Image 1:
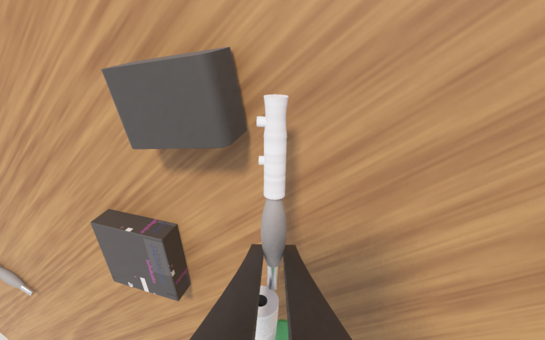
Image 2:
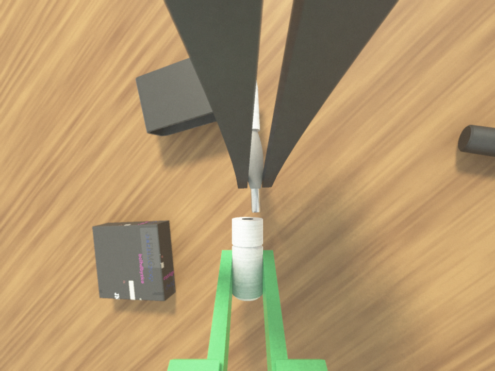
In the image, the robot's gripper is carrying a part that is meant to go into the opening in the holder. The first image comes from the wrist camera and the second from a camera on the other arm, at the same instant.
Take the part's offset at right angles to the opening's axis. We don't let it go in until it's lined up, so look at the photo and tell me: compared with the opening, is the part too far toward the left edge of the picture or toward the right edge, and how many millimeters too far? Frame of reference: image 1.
Toward the right edge, 4.9 mm

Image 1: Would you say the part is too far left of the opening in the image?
No

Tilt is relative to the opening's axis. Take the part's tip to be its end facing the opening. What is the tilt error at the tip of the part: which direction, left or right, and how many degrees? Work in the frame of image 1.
Right, 2°

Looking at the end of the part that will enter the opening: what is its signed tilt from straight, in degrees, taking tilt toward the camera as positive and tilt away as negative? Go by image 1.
6°

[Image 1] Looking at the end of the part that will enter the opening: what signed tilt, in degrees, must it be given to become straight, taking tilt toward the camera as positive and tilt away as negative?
-6°

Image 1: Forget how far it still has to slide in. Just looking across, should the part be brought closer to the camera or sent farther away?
closer

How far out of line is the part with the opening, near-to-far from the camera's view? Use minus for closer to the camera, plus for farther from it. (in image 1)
+5.1 mm

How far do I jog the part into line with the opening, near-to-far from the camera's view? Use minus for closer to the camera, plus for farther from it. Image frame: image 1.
-5.1 mm
